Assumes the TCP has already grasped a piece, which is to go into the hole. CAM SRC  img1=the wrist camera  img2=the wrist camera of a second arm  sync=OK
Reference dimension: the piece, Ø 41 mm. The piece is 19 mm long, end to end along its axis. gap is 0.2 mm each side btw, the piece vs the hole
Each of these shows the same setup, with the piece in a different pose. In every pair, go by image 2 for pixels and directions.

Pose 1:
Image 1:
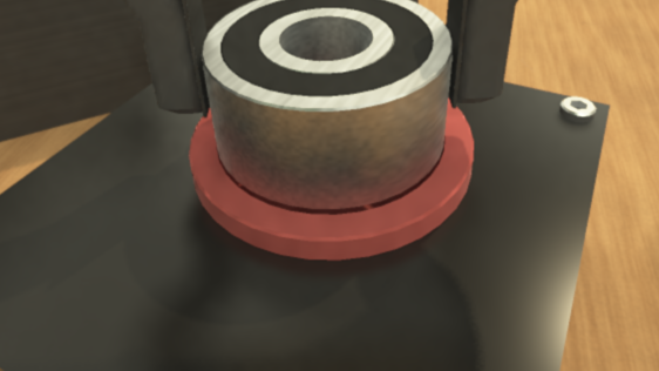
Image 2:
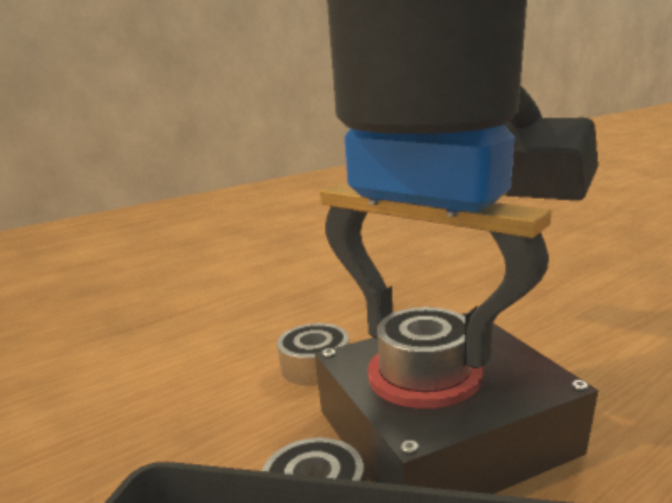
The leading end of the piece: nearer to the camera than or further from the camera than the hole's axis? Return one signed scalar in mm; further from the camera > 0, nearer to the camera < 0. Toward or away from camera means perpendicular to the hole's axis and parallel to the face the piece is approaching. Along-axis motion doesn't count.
0.0
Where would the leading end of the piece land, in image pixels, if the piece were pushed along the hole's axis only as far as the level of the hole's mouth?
(425, 366)

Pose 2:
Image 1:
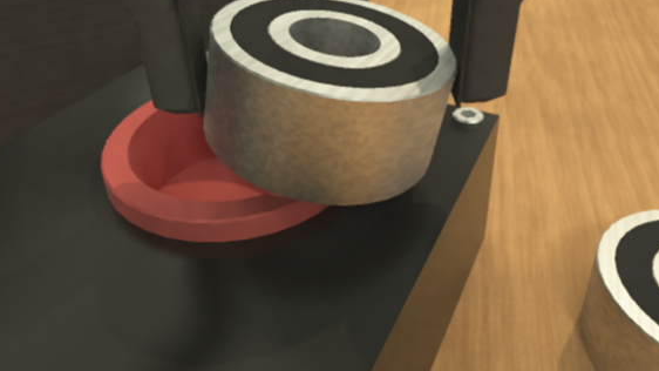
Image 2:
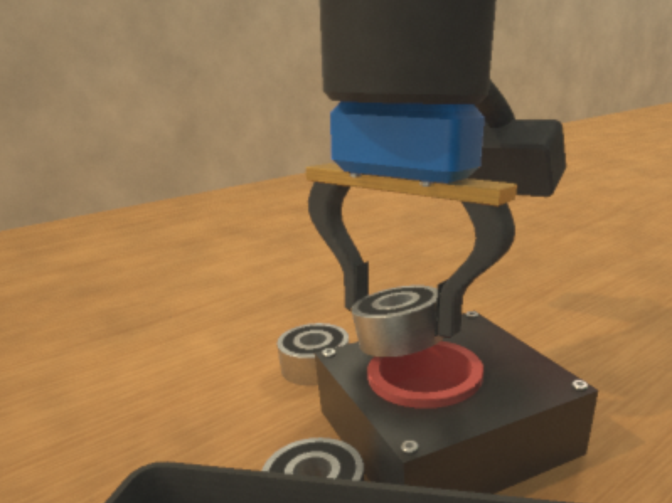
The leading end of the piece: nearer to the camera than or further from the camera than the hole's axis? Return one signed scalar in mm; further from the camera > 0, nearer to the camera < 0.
+16.4
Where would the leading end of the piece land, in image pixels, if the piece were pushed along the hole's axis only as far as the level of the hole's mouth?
(403, 348)

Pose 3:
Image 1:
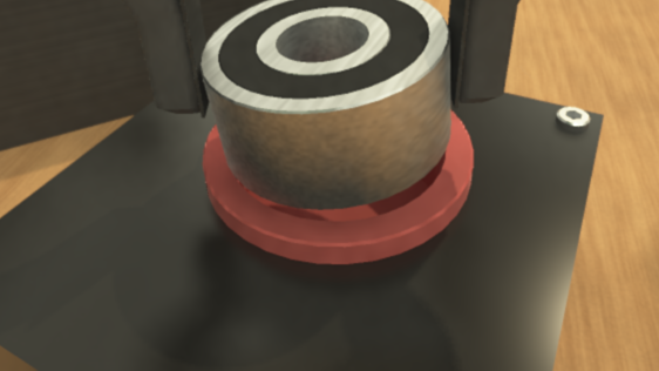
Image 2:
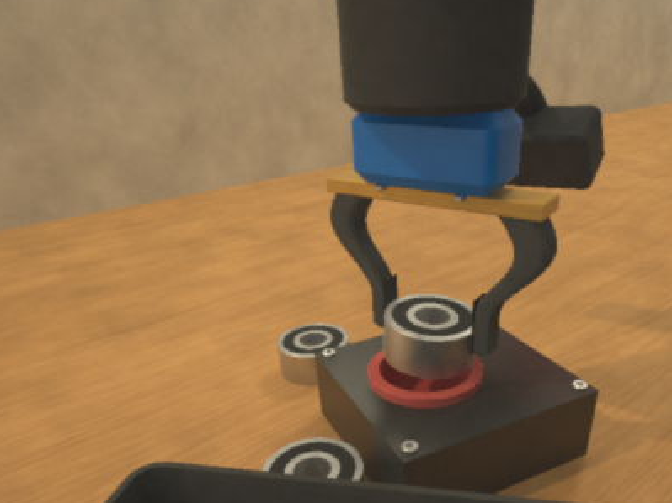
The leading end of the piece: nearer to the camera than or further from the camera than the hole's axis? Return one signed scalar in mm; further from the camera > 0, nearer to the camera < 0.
+2.6
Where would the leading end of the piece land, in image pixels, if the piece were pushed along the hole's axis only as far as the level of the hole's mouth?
(428, 363)
